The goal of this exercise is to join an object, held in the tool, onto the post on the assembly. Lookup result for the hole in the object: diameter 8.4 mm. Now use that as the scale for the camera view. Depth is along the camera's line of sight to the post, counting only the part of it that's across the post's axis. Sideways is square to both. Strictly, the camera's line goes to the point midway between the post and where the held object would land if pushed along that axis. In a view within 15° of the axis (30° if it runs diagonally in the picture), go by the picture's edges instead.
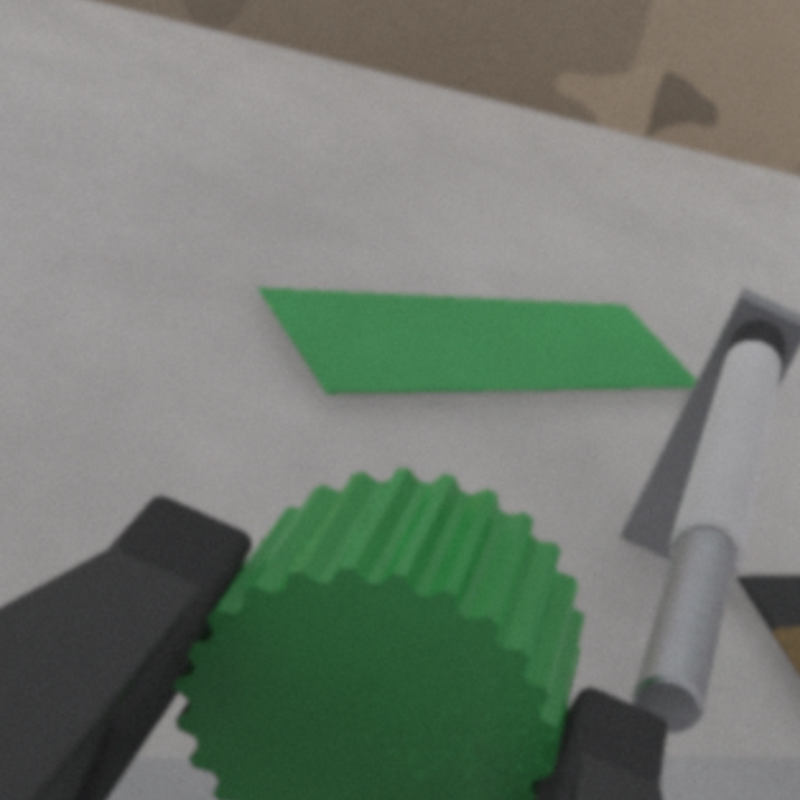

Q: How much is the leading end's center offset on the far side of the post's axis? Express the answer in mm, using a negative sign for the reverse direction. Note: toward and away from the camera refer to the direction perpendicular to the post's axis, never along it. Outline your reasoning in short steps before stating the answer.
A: Leading end at [418, 614], post at [666, 707]
Gap along the axis ≈ 1.6 mm
Pushed straight on, it lands at [423, 605]
Its miss has a component of 8.7 px nearer to the camera
Scale that way ≈ 7.35 px/mm
Offset = 8.7 / 7.35 = 1.2 mm
Answer: -1.2
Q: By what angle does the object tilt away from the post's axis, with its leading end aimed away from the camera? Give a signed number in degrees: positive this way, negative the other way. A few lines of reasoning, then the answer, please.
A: Leading end at [418, 614]
10 mm back along its center line: [391, 673]
If it were straight, that would be at [383, 673]
The difference has a component of 2.7 px nearer to the camera
At about 7.84 px/mm, that's 2.7 / 7.84 = 0.3 mm
Its back end leans asin(0.3 / 10) = 2° that way, so its leading end points further from the camera
Answer: 2
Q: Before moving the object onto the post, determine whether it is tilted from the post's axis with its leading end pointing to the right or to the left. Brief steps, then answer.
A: Leading end at [418, 614]
10 mm back along its center line: [391, 673]
If it were straight, that would be at [383, 673]
The difference has a component of 8.1 px to the right
At about 10.25 px/mm, that's 8.1 / 10.25 = 0.8 mm
Its back end leans asin(0.8 / 10) = 5° that way, so its leading end points to the left
Answer: left
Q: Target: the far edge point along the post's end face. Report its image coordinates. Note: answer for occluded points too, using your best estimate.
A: [656, 729]
